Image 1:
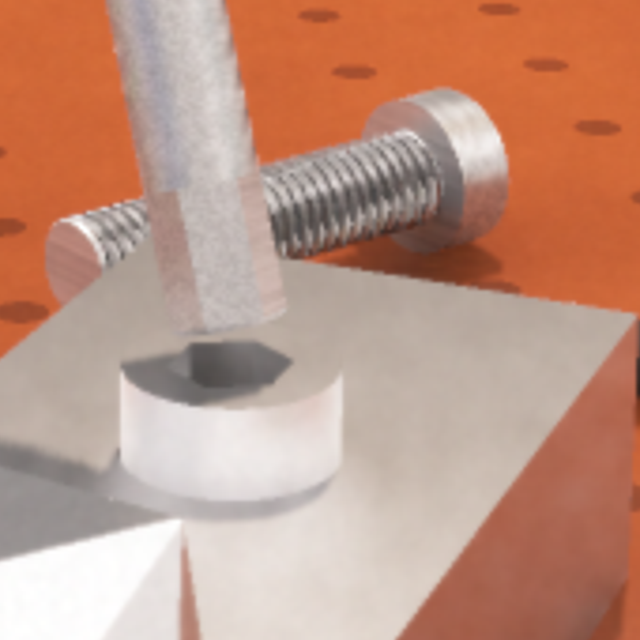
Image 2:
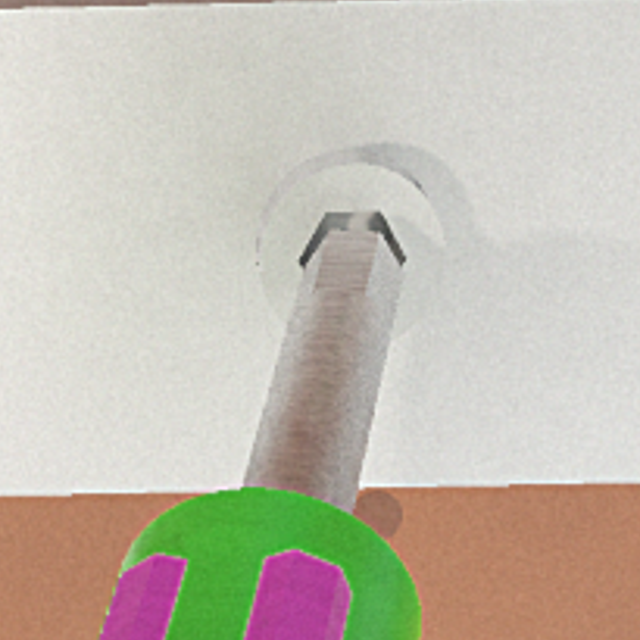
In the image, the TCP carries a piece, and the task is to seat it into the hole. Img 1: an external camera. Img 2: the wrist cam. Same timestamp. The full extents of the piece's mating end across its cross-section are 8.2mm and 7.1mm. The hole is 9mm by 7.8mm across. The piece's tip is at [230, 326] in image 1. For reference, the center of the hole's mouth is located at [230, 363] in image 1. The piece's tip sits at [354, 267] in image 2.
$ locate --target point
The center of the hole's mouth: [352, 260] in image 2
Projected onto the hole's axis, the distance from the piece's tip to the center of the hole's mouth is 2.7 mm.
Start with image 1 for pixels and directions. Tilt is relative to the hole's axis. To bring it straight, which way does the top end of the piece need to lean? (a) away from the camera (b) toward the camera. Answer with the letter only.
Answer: b
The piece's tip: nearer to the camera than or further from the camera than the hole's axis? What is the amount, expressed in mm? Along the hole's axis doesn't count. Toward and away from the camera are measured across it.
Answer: 0 mm
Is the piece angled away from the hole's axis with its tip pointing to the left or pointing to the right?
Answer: Right
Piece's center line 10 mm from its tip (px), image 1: [201, 182]
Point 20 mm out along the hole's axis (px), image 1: [232, 85]
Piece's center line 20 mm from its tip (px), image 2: [320, 405]
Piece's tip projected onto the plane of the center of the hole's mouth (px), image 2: [352, 260]
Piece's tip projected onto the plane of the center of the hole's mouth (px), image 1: [230, 363]
